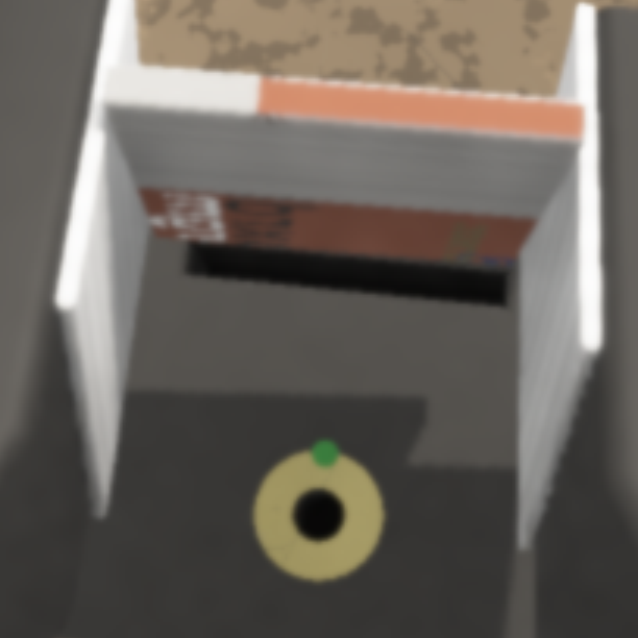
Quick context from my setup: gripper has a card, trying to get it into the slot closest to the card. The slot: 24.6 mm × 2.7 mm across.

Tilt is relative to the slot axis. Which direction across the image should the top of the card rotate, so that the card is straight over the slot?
Left
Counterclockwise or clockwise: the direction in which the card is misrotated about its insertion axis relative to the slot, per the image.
counterclockwise
